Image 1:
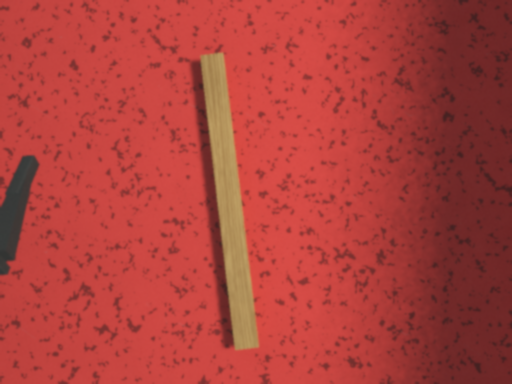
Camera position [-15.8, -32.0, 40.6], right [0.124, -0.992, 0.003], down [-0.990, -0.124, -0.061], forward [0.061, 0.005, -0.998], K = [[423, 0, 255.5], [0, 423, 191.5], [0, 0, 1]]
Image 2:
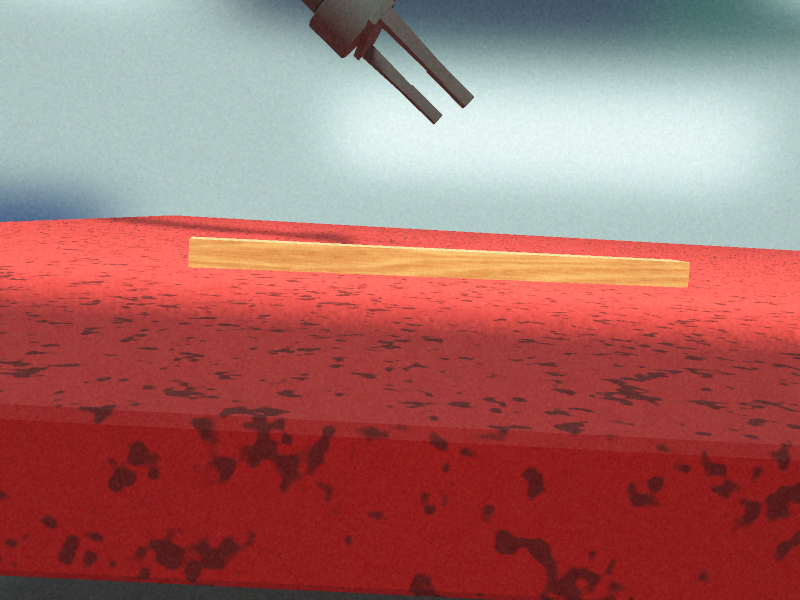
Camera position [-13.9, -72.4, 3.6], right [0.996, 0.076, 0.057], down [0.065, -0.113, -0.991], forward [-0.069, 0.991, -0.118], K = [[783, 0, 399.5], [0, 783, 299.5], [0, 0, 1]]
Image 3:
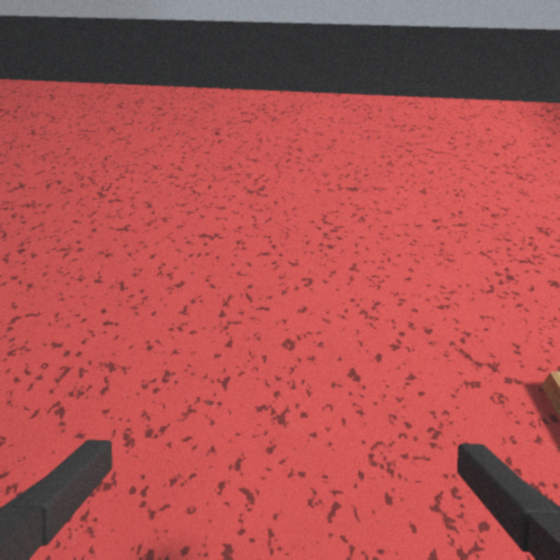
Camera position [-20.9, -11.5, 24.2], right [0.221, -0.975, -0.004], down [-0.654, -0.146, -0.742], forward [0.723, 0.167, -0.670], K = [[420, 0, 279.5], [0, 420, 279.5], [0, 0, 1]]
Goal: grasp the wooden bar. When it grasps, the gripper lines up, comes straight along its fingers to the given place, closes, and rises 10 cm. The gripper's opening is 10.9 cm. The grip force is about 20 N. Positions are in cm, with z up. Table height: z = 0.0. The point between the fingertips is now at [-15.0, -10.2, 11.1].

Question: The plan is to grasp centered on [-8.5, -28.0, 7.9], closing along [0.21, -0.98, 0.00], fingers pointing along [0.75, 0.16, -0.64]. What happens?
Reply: The fingers miss it, and close on air.
